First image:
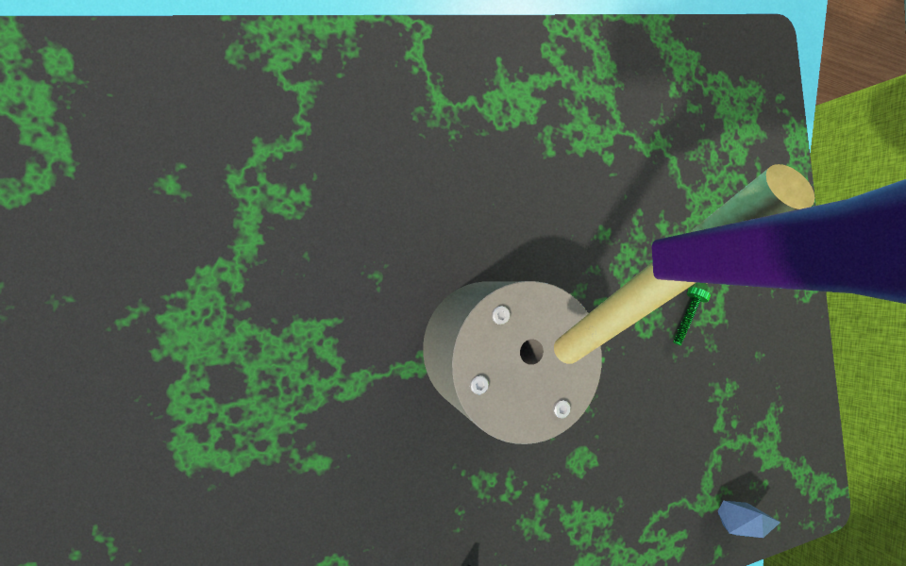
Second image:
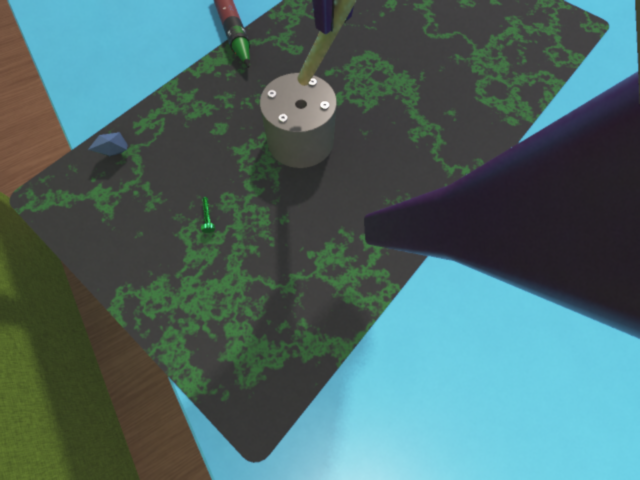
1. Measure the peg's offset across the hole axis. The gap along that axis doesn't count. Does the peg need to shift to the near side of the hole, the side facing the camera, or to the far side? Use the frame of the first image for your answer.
far
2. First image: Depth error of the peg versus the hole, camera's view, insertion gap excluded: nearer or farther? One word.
nearer
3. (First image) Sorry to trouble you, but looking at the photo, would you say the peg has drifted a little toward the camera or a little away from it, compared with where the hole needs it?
toward
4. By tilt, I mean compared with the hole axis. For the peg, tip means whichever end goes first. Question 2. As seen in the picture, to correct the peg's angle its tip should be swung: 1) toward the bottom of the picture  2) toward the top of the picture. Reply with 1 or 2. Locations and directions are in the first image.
2
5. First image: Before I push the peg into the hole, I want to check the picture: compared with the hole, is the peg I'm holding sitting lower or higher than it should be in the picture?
higher
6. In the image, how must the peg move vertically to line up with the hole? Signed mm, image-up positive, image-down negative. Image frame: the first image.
-4 mm
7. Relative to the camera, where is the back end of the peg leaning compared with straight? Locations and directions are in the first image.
Toward the camera
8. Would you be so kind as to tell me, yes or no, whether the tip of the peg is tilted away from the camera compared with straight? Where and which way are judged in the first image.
Yes
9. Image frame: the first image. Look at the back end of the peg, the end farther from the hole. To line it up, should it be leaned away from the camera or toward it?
Away
